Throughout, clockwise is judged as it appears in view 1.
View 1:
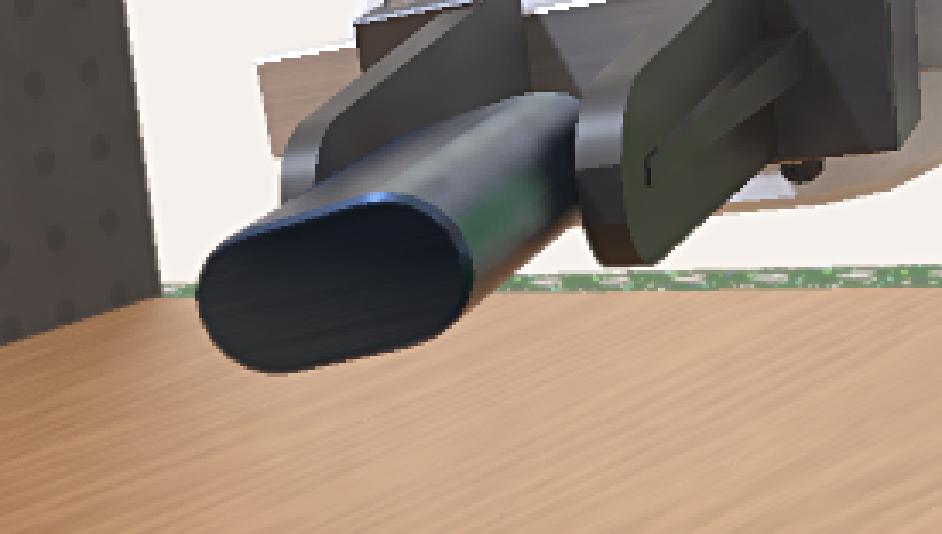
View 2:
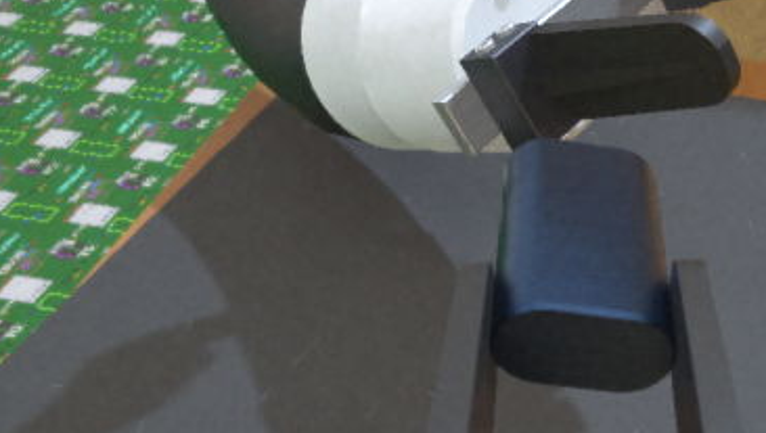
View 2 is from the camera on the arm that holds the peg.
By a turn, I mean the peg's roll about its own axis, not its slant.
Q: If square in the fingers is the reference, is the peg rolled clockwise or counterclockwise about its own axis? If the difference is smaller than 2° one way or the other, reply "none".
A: counterclockwise
